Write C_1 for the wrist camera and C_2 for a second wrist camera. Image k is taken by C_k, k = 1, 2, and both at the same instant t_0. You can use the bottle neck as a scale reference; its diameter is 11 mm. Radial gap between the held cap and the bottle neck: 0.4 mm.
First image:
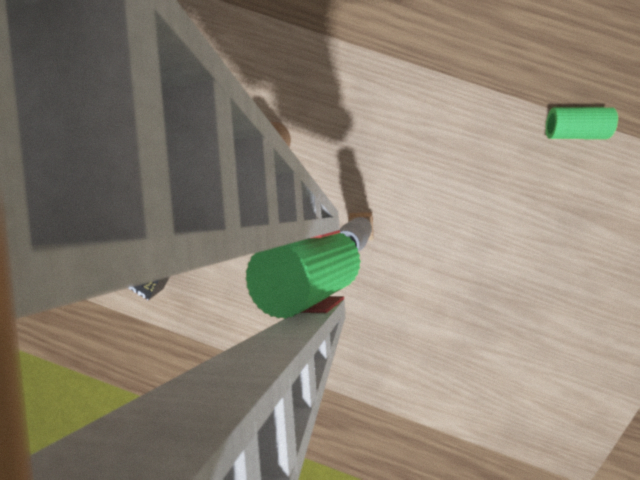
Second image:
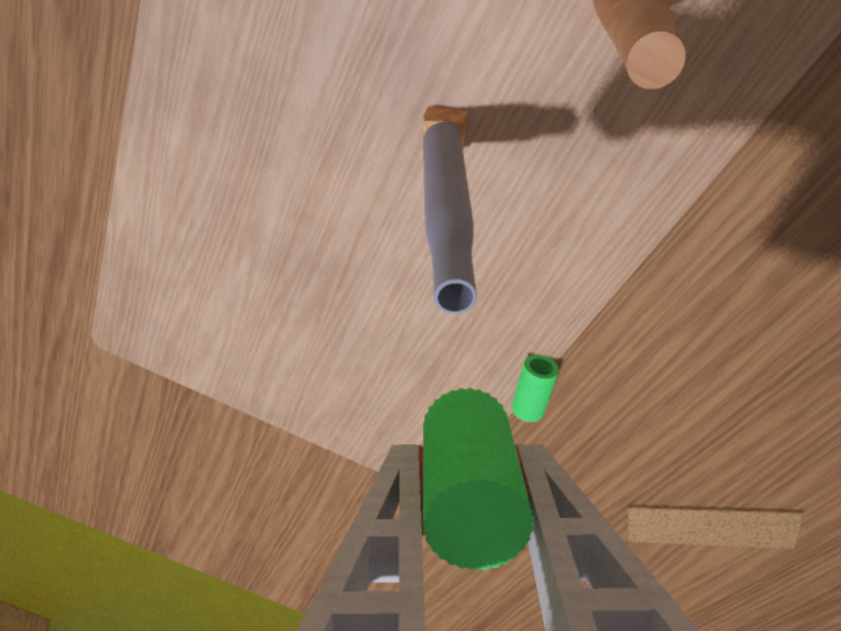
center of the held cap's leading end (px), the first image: (332, 259)
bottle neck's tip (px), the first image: (345, 245)
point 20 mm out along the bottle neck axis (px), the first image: (339, 250)
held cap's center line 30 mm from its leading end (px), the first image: (277, 281)
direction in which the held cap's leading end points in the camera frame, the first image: [0.44, -0.11, 0.89]
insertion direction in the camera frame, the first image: [0.15, -0.08, 0.99]
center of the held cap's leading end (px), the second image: (465, 426)
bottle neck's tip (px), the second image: (455, 297)
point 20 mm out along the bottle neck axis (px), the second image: (459, 348)
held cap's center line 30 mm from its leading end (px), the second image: (478, 524)
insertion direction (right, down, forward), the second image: [-0.01, -0.61, 0.79]
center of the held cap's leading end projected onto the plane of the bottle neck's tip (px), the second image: (455, 298)
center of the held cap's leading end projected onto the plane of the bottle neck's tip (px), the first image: (346, 245)
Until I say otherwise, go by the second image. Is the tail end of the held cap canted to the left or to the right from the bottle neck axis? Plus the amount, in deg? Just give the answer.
right, 1.2 degrees
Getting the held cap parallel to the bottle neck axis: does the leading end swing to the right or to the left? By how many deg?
right, 1.2 degrees
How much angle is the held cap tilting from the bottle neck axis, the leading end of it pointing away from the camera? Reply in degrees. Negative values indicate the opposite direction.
17.6
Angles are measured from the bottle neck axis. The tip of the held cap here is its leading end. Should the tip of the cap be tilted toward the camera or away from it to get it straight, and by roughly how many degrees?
Toward the camera, 17.6°
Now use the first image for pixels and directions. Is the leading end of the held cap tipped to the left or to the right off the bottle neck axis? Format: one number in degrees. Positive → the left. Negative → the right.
-17.5
